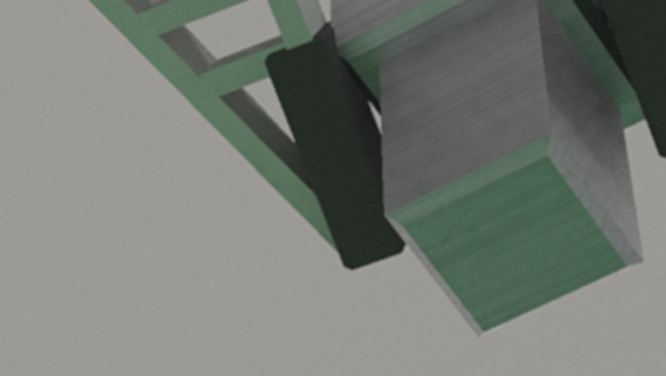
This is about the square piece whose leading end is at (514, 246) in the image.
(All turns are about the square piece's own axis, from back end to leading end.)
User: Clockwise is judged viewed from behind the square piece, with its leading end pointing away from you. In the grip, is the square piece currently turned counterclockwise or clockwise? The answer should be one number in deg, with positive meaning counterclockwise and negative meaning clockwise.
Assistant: -10
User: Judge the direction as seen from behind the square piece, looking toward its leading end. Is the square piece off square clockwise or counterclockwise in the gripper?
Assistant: clockwise
